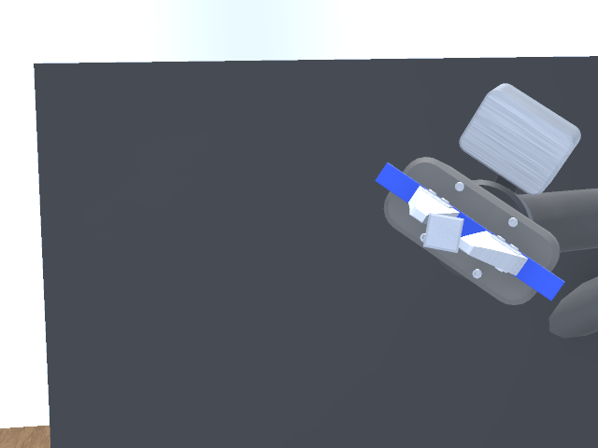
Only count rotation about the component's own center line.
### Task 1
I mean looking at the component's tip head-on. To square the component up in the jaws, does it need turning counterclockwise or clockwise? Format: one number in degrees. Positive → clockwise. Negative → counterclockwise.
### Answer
24
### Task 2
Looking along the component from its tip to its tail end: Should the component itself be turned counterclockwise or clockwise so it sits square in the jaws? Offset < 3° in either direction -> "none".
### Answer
clockwise
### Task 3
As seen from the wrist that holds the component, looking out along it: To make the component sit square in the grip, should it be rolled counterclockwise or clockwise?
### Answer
counterclockwise
